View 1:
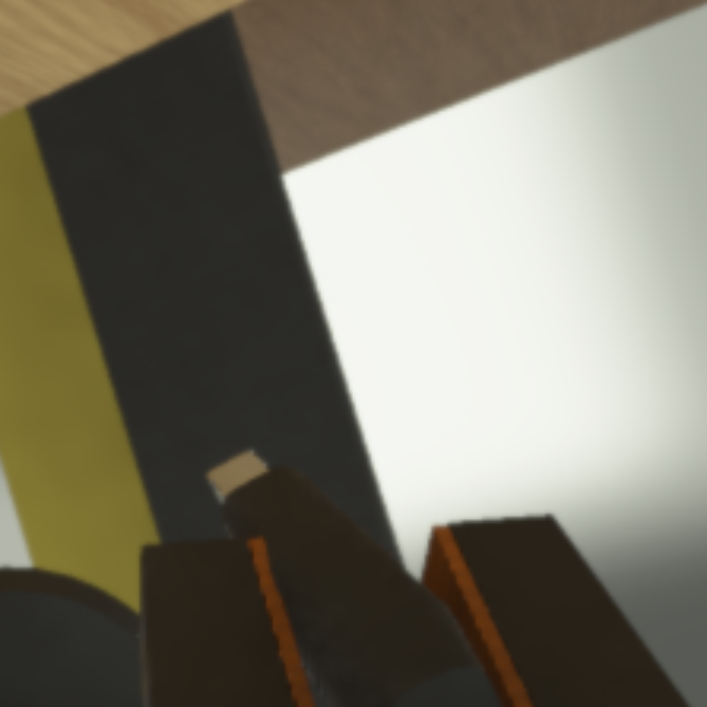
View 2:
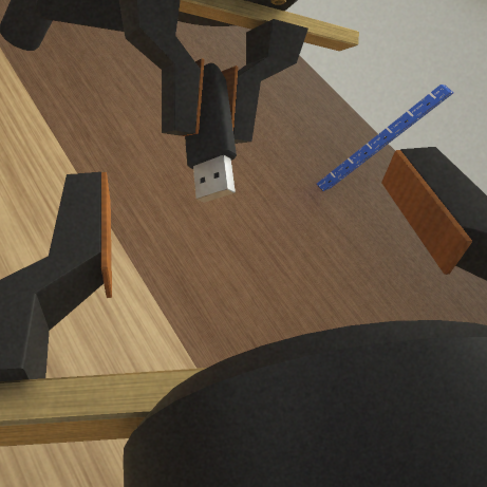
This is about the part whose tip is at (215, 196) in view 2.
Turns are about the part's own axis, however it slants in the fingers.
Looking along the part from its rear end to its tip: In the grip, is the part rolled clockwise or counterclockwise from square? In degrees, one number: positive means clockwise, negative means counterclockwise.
-25
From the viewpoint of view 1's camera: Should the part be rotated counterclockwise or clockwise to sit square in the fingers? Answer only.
Clockwise
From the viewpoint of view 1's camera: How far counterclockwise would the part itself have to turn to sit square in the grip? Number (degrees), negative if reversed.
-25
